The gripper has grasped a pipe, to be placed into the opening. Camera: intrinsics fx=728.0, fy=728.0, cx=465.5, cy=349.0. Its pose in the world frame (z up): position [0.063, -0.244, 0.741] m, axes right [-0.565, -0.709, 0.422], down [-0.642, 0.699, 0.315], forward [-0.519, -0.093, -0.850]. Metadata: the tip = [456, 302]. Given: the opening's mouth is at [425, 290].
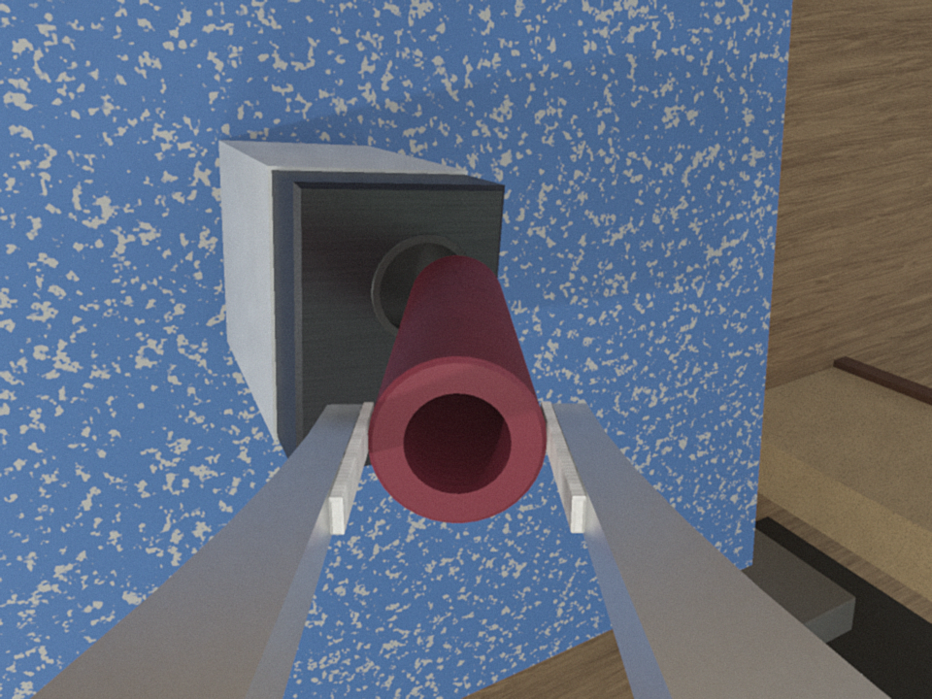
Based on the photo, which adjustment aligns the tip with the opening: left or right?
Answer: left

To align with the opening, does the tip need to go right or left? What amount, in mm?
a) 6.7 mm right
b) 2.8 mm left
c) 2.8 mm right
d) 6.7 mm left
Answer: d

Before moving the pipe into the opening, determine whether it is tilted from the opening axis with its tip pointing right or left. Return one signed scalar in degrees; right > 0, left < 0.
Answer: 24

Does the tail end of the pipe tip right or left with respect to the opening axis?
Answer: left

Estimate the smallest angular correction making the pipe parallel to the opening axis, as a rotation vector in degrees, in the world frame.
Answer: [16, -19, 0]

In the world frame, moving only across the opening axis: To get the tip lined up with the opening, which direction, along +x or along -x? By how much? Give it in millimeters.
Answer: +x, 5.7 mm

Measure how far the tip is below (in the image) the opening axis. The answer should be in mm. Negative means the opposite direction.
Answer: 1.9

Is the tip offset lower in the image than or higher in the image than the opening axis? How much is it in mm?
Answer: lower, 1.9 mm

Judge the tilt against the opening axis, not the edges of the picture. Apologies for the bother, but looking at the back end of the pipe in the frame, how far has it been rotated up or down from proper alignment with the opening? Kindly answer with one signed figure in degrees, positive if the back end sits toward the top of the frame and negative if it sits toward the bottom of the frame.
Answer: +5°

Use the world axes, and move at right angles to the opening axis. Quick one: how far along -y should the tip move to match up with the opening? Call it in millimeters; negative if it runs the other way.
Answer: -4.0

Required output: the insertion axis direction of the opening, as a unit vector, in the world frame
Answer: [0.00, 0.00, -1.00]

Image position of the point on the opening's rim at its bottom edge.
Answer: [426, 334]

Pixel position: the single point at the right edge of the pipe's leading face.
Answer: [503, 300]

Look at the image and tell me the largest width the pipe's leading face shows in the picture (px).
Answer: 93 px

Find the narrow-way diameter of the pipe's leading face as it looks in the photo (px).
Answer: 91 px

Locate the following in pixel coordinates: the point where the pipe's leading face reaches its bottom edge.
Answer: [457, 347]

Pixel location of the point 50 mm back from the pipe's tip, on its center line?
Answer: [457, 339]

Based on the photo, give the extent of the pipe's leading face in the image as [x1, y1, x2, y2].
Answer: [410, 255, 503, 347]

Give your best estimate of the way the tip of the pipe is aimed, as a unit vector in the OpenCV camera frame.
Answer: [-0.01, -0.27, 0.96]

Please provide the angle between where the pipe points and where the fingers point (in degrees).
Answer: 0 degrees

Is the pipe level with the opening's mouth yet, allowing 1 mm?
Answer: no

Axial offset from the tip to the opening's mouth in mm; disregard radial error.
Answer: 12.2 mm

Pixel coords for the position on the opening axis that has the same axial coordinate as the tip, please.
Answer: [438, 298]

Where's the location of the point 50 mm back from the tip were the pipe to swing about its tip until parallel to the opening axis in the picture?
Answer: [529, 348]

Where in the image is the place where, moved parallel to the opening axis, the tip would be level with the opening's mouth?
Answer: [442, 293]
